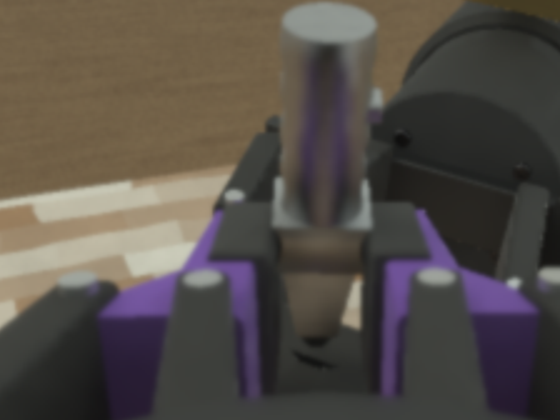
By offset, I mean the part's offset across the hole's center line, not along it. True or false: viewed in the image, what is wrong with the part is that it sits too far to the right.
True
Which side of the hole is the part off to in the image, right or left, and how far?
Right, 0.8 mm
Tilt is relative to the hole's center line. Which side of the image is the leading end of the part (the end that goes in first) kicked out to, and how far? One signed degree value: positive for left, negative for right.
2.1°
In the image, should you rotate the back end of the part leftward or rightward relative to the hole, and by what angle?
Leftward, 2.1°
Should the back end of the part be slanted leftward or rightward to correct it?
It should be slanted leftward.
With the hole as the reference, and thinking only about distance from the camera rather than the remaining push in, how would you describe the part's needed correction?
Closer to the camera
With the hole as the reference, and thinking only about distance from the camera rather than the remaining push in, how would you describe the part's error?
Further from the camera than the target
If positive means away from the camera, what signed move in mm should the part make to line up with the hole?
-2.1 mm
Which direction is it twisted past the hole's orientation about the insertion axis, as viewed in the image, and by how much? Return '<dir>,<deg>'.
counterclockwise,24.8
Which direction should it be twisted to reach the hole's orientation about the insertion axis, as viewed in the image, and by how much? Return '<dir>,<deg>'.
clockwise,24.8
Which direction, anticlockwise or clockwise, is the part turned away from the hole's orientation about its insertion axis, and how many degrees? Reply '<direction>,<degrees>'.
anticlockwise,24.8
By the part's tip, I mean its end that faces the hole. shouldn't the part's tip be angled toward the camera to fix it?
no
